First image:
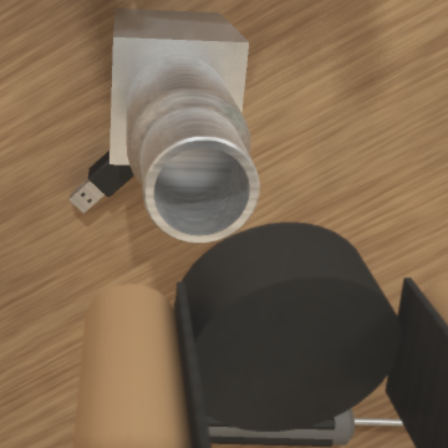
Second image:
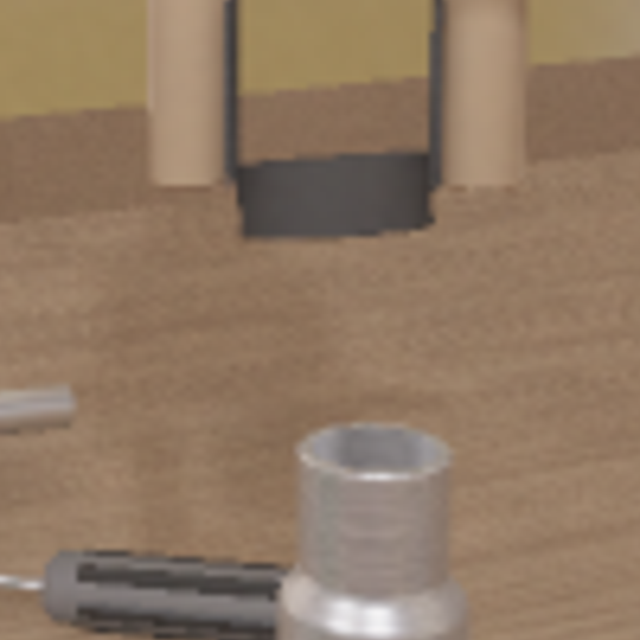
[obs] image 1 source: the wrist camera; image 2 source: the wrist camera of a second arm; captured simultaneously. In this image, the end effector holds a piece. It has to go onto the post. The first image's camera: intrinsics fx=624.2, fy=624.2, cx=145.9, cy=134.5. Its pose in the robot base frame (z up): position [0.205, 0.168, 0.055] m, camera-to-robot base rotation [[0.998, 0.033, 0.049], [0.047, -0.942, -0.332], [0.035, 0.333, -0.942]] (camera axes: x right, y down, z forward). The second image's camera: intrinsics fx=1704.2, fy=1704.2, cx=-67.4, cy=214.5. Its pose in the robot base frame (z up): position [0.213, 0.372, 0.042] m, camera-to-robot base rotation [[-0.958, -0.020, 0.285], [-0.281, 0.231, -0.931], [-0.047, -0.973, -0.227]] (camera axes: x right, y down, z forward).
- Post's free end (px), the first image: [201, 192]
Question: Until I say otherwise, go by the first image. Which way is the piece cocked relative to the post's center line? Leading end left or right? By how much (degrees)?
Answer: Left, 0.9°
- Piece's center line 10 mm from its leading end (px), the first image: [291, 354]
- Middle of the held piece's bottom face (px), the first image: [270, 299]
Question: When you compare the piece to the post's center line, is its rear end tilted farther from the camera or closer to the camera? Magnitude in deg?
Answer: Farther, 10.5°
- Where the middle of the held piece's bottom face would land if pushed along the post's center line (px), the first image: [232, 199]
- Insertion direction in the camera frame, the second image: [0.05, 0.97, 0.23]
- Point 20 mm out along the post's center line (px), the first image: [216, 243]
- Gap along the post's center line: 33.9 mm
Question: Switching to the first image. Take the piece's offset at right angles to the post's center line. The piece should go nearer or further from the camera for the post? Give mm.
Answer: Nearer, 3.3 mm.
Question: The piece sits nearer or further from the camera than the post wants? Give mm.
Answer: Further, 3.3 mm.
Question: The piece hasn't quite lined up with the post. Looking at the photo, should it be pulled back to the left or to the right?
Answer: It should be pulled back to the left.
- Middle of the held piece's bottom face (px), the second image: [336, 231]
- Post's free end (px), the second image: [374, 448]
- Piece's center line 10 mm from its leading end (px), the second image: [331, 165]
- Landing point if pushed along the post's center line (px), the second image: [334, 443]
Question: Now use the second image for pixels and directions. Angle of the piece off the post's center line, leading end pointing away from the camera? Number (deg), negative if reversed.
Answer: -9.7
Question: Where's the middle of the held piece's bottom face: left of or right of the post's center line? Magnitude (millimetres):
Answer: Left, 6.0 mm
